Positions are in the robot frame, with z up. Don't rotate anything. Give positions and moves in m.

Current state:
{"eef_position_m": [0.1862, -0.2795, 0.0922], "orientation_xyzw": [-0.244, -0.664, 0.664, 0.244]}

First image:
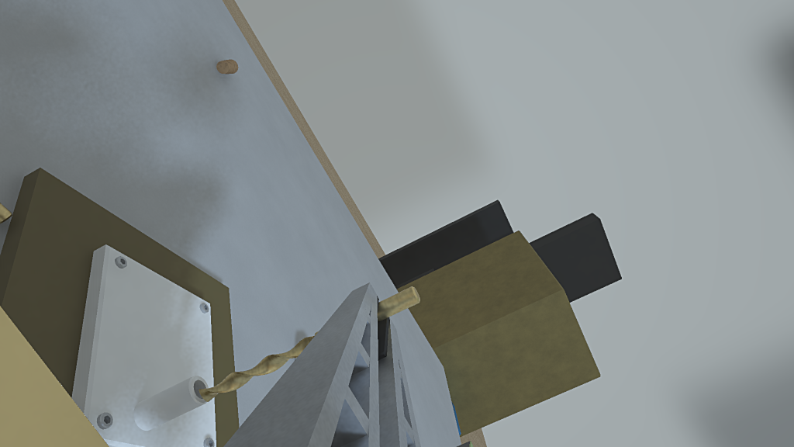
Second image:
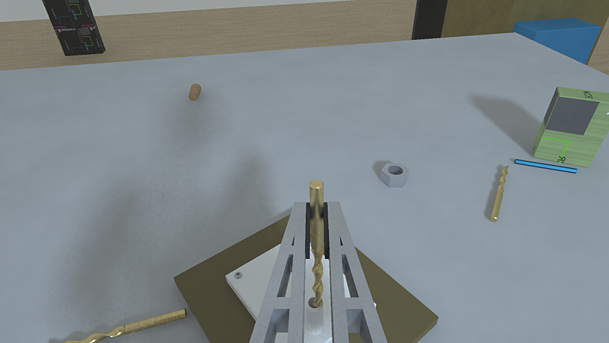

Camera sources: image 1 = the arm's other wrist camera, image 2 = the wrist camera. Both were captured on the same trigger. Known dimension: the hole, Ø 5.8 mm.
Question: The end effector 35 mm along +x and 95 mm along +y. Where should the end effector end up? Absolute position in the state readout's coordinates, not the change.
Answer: [0.2212, -0.1845, 0.0922]
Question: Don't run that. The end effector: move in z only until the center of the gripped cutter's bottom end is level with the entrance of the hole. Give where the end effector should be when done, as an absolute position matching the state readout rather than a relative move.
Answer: [0.1862, -0.2795, 0.0911]
